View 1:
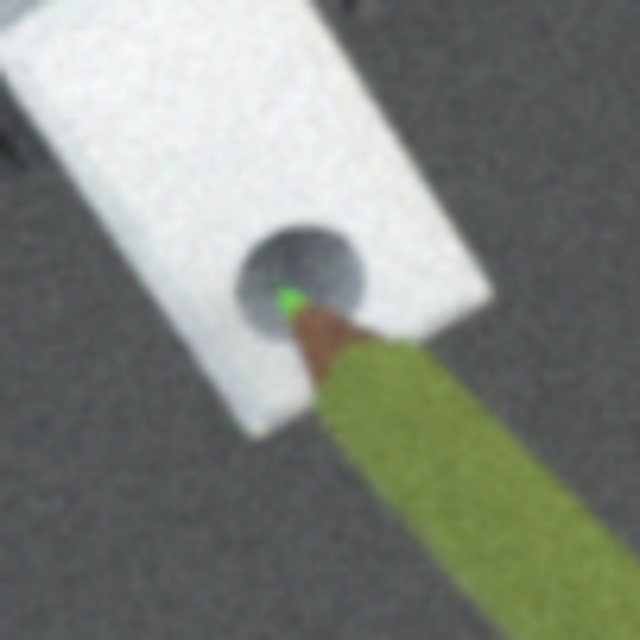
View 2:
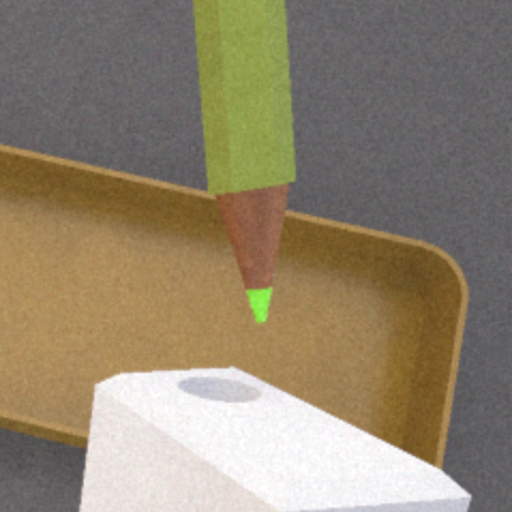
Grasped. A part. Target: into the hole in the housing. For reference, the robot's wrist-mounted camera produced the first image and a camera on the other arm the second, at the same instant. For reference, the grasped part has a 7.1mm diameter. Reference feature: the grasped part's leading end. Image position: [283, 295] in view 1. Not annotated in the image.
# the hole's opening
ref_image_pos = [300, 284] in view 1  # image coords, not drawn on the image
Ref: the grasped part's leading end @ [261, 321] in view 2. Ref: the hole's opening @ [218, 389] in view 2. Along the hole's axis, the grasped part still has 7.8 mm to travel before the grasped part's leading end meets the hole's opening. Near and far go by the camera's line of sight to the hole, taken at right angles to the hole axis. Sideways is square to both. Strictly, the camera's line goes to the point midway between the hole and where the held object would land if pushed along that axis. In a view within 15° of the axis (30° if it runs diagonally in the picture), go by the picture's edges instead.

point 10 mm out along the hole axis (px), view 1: [332, 346]
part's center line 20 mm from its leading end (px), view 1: [439, 460]
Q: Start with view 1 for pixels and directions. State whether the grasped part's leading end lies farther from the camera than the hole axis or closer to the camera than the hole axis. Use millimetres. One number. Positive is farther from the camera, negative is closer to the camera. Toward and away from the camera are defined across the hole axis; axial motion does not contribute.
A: -3.2
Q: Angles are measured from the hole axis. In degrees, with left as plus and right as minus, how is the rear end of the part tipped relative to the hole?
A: -9.1°
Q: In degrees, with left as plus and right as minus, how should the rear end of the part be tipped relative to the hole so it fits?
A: +9.1°
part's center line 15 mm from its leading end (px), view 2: [249, 158]
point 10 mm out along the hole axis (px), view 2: [235, 290]
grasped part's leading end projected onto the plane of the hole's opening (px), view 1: [261, 248]
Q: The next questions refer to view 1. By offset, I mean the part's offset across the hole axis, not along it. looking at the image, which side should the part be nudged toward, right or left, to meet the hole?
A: right
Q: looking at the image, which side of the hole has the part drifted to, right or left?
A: left
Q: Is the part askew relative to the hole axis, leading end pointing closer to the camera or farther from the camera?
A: closer
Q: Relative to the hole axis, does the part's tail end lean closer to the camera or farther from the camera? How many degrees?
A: 9.9° farther
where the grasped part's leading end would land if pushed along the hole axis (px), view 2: [246, 399]
